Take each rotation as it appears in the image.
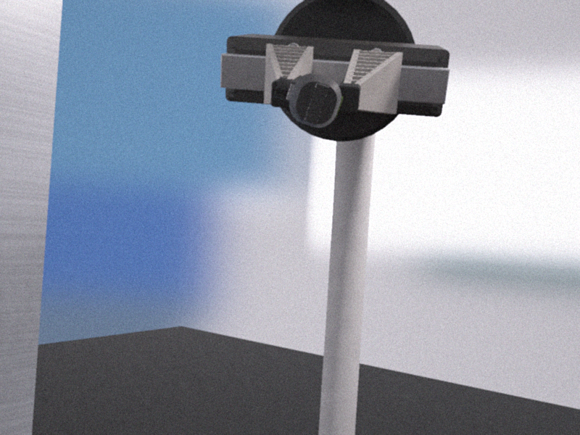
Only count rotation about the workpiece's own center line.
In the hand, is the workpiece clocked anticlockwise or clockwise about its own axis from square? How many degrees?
clockwise, 14°

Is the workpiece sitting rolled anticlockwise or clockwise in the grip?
clockwise
